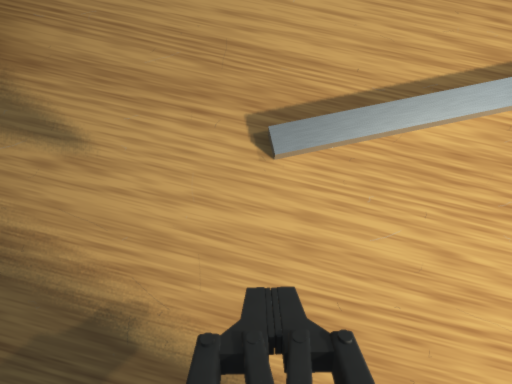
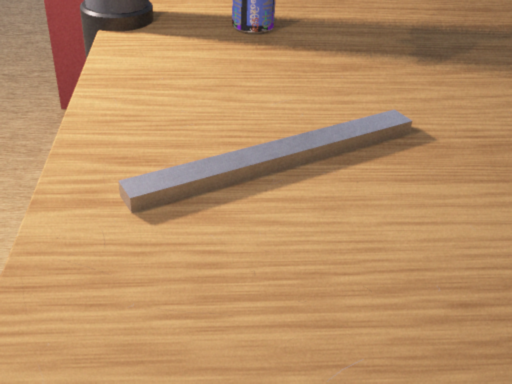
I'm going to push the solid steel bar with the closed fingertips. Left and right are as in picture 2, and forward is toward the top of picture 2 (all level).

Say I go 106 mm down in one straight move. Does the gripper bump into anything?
Yes.
